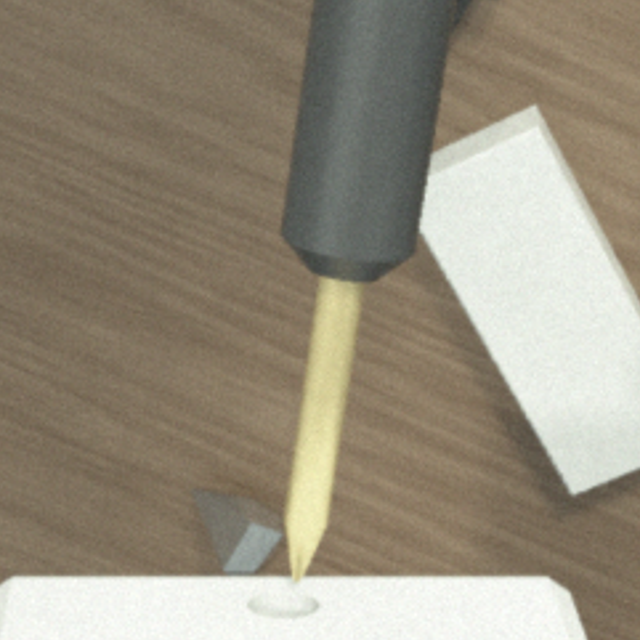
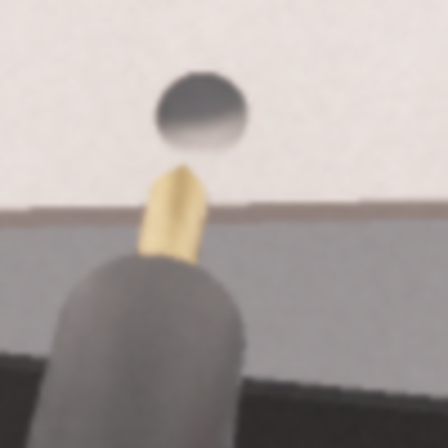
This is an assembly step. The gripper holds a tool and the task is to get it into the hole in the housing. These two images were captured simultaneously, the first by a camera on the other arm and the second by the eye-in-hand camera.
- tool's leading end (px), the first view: x=296, y=581
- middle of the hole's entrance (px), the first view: x=283, y=604
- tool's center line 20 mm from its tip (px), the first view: x=338, y=303
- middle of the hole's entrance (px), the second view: x=201, y=115
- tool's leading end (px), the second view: x=184, y=167
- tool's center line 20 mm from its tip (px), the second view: x=157, y=308
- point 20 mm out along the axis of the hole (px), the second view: x=228, y=251
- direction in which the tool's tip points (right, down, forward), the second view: [0.12, -0.35, 0.93]
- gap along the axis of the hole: 0.6 mm
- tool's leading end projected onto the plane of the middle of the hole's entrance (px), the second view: x=183, y=163
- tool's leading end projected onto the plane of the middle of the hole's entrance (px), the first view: x=296, y=590
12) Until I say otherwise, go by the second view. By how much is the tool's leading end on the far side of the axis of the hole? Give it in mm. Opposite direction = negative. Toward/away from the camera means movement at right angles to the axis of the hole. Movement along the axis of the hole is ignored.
2.5
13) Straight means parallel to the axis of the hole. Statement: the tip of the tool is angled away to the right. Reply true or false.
true
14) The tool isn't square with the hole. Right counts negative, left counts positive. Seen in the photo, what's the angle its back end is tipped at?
7°
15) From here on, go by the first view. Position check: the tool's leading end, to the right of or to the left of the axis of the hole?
right
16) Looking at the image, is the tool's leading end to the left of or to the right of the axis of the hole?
right
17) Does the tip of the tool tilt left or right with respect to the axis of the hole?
left
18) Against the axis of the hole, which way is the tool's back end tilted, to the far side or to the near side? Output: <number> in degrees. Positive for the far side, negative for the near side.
0
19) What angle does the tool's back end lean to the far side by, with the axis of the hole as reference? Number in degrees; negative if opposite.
0
